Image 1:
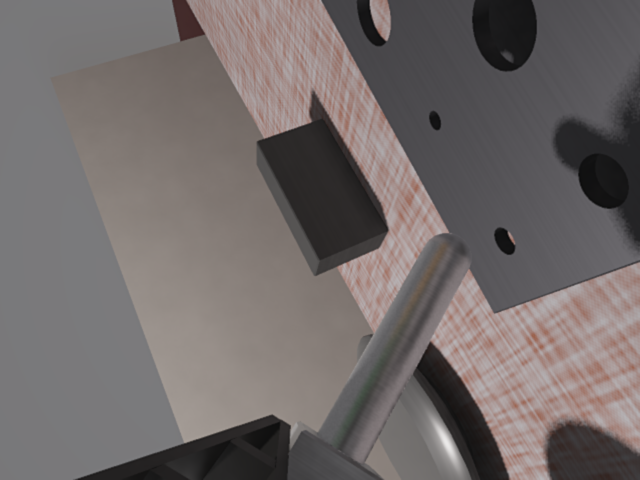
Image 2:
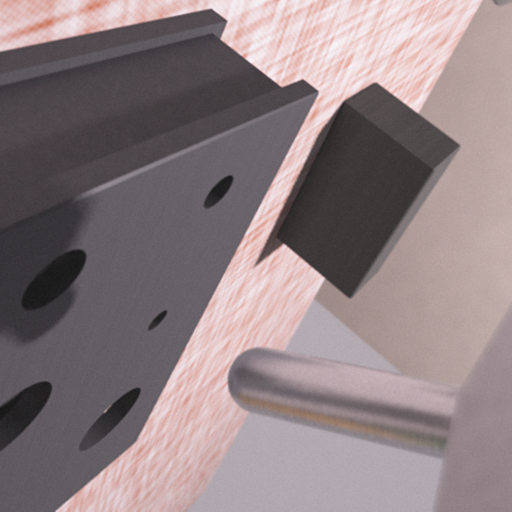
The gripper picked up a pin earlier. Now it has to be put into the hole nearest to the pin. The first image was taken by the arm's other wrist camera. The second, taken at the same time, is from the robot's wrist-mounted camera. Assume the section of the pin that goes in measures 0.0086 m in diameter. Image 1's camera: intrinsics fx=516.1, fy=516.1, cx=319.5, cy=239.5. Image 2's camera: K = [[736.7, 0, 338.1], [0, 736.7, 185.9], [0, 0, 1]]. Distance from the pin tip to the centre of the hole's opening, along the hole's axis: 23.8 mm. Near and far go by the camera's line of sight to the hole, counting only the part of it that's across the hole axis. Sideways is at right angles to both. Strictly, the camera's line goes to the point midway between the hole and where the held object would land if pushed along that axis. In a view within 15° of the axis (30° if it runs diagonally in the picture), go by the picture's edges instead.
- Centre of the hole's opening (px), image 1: [602, 181]
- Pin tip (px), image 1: [457, 237]
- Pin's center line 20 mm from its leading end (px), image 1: [403, 334]
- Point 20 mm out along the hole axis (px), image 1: [509, 223]
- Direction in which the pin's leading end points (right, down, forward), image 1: [0.52, -0.81, 0.26]
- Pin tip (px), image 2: [232, 373]
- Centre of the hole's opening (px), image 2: [55, 279]
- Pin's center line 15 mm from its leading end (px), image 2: [334, 396]
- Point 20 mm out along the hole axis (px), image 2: [167, 384]
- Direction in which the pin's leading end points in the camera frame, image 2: [-0.91, -0.09, 0.40]
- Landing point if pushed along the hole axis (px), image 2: [108, 261]
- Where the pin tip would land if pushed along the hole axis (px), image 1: [559, 191]
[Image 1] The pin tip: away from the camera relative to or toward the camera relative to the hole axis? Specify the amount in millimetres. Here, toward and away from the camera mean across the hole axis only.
10.3 mm away
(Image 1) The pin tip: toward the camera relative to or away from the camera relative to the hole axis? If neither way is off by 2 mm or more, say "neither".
Away
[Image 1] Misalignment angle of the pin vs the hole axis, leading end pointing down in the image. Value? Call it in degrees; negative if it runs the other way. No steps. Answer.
-33
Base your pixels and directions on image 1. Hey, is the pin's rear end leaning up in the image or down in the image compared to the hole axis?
Down
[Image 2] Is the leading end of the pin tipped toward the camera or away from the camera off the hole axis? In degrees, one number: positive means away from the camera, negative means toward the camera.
24
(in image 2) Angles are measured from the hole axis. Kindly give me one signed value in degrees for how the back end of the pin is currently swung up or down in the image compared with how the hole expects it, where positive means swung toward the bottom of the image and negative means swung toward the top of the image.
-24°
